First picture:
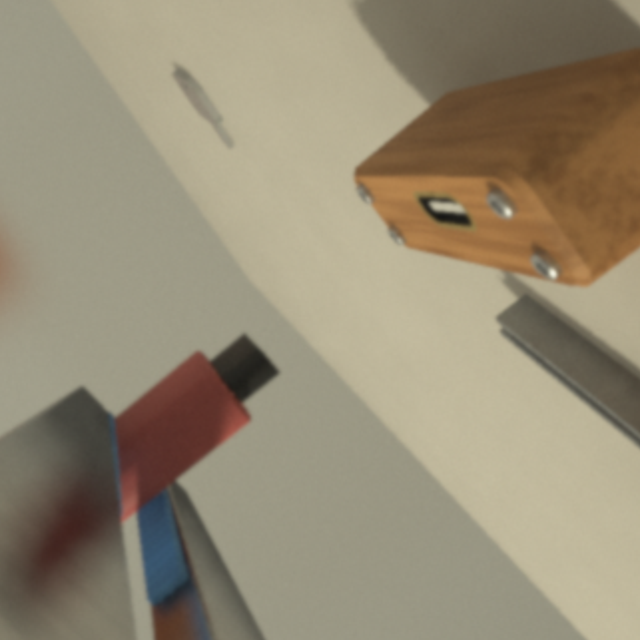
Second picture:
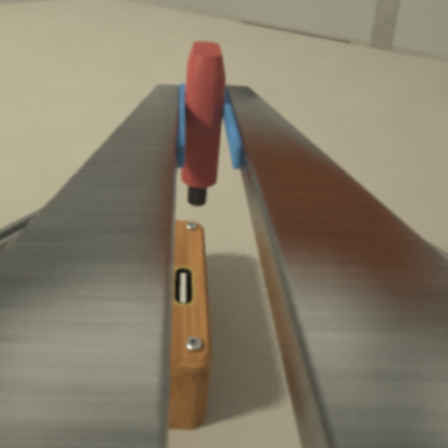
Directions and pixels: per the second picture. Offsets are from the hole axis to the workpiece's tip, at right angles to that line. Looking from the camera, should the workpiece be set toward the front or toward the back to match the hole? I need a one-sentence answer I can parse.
It should be set toward the back.
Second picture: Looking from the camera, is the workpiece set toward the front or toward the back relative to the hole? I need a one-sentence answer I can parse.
It is set toward the front.
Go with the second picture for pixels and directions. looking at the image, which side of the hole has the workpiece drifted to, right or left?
right
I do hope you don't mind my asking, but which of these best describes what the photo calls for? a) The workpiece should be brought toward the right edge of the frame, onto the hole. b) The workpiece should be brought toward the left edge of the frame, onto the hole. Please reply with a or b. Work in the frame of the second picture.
b
